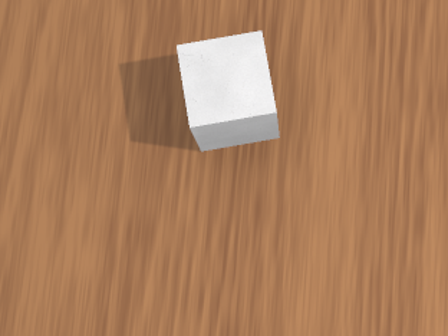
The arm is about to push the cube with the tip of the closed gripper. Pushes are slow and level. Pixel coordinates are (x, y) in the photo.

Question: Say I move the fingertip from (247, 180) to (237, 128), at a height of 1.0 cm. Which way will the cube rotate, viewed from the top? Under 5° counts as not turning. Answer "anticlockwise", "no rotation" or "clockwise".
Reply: no rotation

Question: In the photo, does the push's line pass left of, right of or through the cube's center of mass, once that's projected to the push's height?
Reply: Through it

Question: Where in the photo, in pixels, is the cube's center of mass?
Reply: (230, 93)

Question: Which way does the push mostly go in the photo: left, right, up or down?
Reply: up
